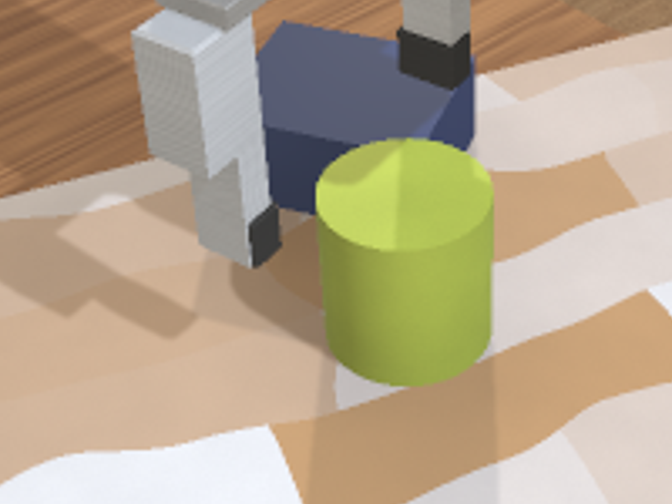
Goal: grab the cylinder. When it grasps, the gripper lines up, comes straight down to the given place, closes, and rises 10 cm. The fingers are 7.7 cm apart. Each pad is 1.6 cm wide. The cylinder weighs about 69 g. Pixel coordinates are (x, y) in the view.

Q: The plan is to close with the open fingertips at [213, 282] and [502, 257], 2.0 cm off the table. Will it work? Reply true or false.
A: true
